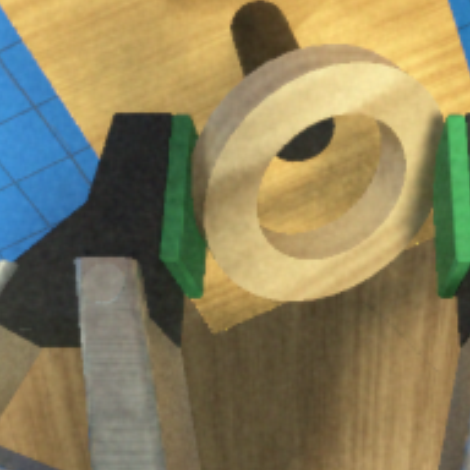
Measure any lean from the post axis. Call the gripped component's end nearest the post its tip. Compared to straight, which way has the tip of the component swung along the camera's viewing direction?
Toward the camera
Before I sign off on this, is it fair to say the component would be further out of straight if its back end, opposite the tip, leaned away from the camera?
Yes
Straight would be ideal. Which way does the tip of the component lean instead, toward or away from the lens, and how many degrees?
Toward the lens, 5°
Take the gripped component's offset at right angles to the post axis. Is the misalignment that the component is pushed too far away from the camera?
Yes
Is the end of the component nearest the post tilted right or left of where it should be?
left
